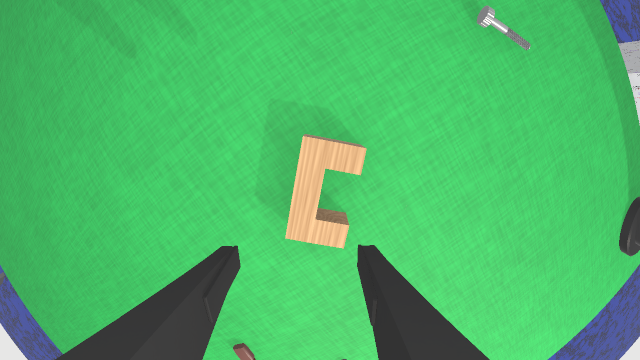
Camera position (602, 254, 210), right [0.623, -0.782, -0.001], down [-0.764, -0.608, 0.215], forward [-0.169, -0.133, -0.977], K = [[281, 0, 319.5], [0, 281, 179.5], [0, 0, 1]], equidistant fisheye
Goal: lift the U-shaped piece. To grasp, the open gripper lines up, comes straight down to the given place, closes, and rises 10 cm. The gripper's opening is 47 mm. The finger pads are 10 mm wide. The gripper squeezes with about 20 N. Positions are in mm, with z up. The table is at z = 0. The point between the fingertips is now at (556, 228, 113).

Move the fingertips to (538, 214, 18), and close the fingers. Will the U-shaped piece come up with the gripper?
No

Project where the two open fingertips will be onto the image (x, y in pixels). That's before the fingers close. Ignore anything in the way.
(276, 223) and (340, 222)

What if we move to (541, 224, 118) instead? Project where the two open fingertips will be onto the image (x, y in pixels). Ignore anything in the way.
(228, 291) and (343, 293)

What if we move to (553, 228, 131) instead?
(221, 285) and (357, 287)
